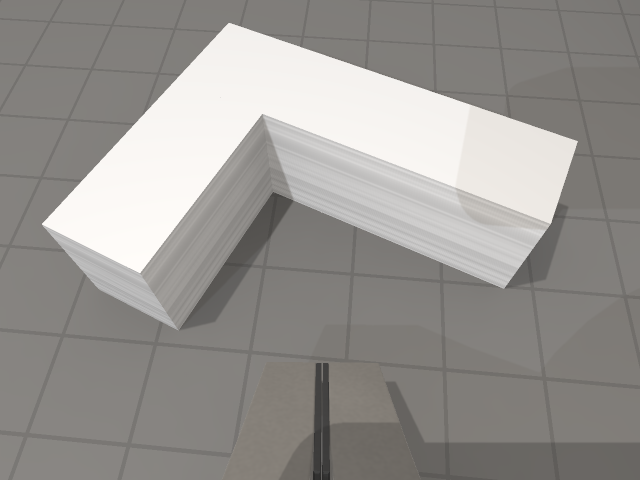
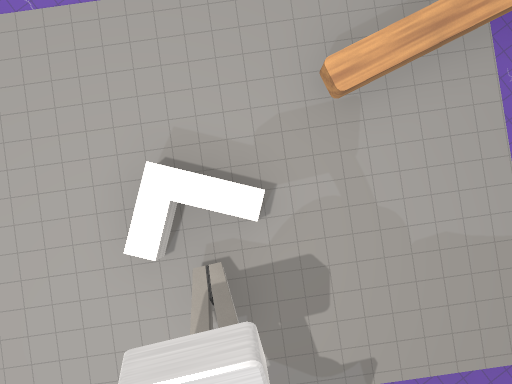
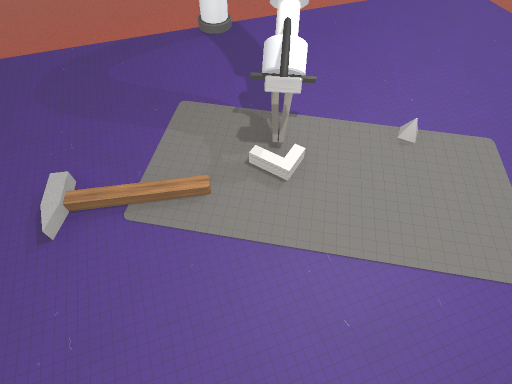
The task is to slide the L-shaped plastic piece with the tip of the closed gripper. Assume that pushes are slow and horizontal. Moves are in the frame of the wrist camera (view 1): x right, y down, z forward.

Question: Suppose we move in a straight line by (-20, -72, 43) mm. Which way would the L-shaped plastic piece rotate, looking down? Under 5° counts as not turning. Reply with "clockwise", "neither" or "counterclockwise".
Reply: clockwise

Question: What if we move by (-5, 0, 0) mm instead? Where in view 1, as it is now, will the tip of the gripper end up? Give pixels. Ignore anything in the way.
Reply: (293, 391)

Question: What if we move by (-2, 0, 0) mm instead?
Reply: (312, 389)

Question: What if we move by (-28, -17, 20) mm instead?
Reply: (190, 283)
